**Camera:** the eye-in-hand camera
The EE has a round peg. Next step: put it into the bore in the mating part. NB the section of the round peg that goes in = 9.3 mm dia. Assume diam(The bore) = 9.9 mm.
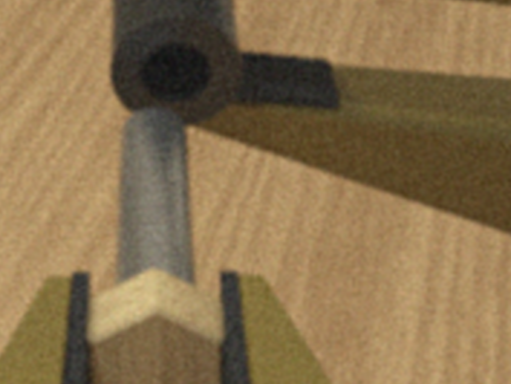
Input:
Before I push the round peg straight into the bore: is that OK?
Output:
No. Tilt the round peg's tail end 9° to the far side, pivoting on its leading end. Shift the round peg 3.4 mm right and 4.9 mm to the near side. Then push it straight in.

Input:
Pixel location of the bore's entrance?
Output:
[176, 73]

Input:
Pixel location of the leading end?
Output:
[153, 134]

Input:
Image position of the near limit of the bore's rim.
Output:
[175, 43]

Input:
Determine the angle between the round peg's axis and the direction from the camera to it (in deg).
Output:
27°

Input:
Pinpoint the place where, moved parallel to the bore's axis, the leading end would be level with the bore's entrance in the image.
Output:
[152, 103]

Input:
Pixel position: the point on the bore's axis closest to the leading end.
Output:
[177, 104]

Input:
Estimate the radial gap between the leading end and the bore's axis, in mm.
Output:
6.0 mm
